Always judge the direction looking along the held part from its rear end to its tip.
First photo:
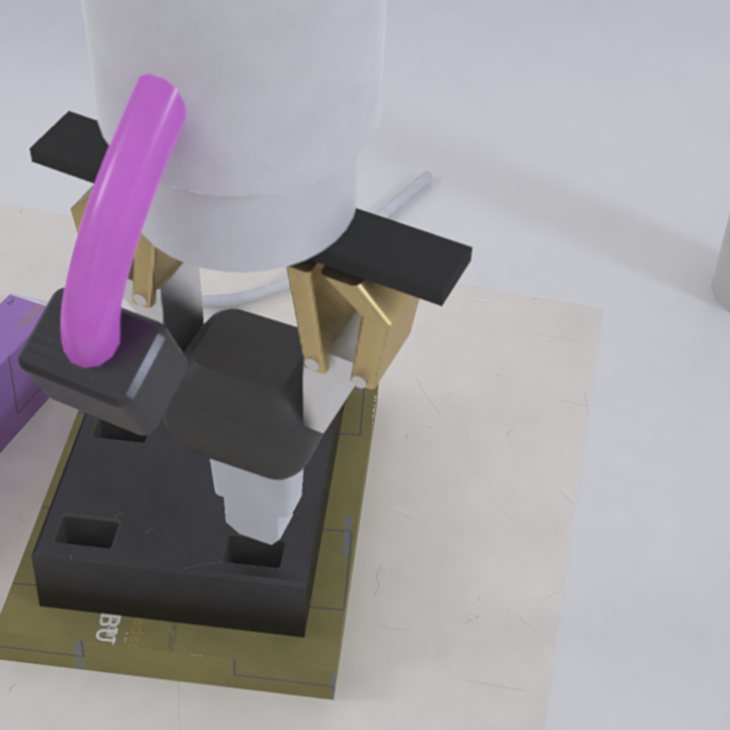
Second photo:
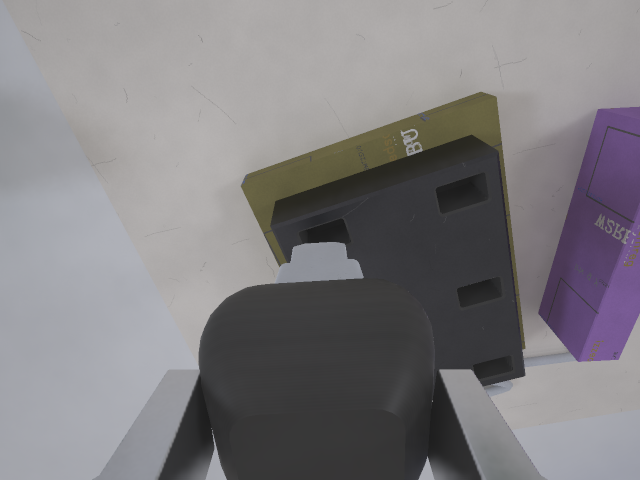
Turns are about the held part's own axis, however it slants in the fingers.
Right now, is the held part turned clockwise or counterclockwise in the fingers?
counterclockwise
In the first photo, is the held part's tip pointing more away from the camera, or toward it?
away
